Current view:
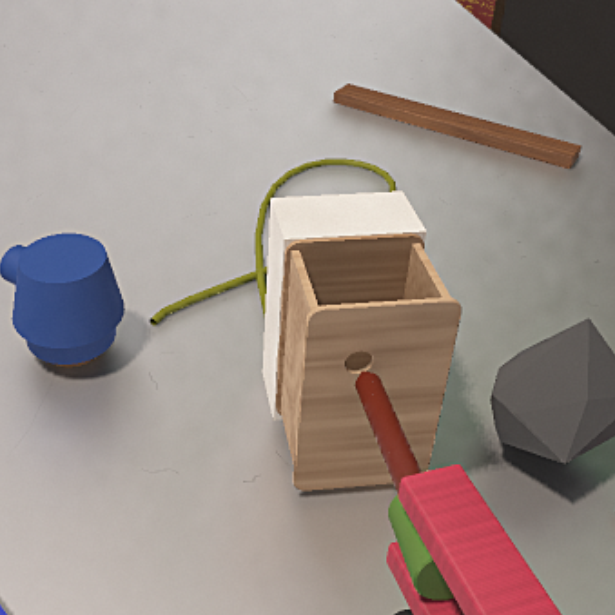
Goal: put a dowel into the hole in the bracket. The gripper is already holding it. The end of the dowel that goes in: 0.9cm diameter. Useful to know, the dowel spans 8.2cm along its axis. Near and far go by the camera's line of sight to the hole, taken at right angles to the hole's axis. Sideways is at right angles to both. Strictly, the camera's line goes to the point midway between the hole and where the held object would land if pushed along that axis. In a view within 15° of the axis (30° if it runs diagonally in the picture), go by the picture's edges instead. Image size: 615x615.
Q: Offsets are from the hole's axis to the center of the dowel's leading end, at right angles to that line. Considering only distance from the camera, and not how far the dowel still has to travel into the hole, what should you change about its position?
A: Move it closer to the camera
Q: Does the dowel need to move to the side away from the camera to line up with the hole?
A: No
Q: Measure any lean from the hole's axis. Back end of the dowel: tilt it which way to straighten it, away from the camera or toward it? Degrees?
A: Away from the camera, 4°
